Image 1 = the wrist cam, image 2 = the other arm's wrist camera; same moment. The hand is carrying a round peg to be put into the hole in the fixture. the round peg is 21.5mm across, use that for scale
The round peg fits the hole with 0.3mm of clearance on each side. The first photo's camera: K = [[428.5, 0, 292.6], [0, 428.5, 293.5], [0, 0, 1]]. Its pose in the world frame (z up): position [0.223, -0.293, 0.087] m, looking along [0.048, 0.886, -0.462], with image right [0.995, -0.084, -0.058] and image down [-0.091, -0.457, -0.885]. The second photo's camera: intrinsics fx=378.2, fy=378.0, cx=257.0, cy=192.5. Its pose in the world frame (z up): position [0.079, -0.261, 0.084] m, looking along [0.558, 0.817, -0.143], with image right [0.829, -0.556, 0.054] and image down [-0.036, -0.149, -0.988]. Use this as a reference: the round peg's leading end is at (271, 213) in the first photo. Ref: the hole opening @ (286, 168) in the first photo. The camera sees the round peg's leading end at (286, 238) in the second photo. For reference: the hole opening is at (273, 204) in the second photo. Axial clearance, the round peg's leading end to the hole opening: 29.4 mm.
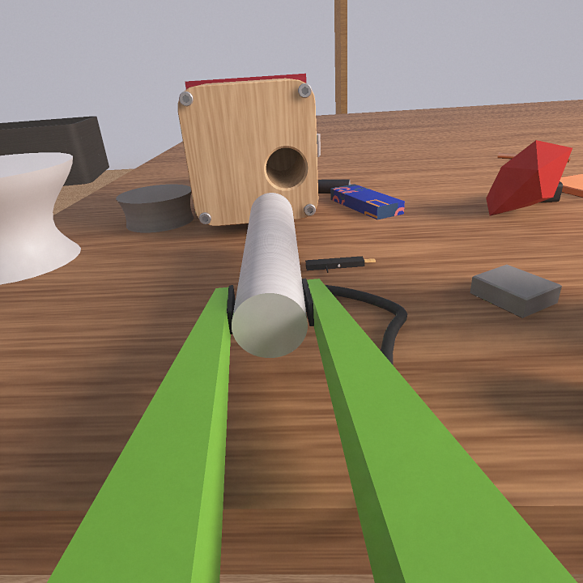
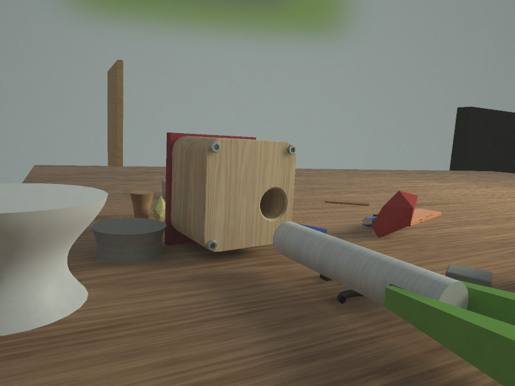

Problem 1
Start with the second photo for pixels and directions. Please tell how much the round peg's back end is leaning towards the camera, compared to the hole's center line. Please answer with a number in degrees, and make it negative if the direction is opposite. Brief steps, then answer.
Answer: If it were straight, the round peg would be seen about 41° from end-on
It's seen about 39° from end-on
Its back end leans 41 - 39 = 2° nearer to the camera, so its tip points further from the camera
So: 2

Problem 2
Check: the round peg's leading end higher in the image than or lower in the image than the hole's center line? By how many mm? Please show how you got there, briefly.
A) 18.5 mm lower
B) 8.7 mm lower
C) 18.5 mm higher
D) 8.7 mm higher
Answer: Tip at (286, 238), hole at (273, 204)
Gap along the axis ≈ 29.4 mm
Pushed straight in, it lands at (260, 227)
Its miss has a component of 26.5 px toward the bottom of the picture
Scale that way ≈ 1.43 px/mm
Offset = 26.5 / 1.43 = 18.5 mm
So: A

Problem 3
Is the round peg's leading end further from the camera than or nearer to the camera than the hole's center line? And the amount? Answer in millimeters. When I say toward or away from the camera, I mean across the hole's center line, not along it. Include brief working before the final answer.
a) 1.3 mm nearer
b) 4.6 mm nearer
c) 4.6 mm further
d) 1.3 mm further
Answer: Tip at (286, 238), hole at (273, 204)
Gap along the axis ≈ 29.4 mm
Pushed straight in, it lands at (260, 227)
Its miss has a component of 5.2 px nearer to the camera
Scale that way ≈ 1.13 px/mm
Offset = 5.2 / 1.13 = 4.6 mm
So: b

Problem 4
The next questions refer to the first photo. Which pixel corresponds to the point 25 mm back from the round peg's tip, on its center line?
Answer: (271, 229)

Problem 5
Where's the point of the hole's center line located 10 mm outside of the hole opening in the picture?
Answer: (287, 172)

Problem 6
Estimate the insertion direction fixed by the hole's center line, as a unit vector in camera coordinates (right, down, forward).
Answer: [-0.08, -0.46, 0.89]

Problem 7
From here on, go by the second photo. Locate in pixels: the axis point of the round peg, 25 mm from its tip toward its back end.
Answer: (312, 248)

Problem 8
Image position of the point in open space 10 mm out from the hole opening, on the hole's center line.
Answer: (282, 206)

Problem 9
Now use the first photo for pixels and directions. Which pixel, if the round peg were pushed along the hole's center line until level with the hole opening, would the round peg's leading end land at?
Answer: (269, 198)

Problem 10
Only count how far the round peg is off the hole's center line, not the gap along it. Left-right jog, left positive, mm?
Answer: -9.5 mm
